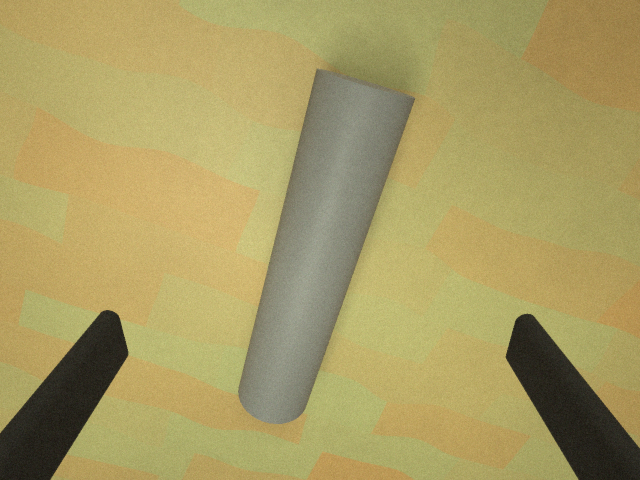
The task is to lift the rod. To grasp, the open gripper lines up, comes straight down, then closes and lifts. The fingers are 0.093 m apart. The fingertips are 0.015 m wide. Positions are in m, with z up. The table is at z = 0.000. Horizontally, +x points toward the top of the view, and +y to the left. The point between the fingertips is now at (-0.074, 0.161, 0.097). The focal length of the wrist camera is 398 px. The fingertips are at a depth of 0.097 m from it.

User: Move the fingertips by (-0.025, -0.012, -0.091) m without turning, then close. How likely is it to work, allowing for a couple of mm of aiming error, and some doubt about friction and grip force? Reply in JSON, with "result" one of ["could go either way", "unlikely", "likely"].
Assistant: {"result": "could go either way"}
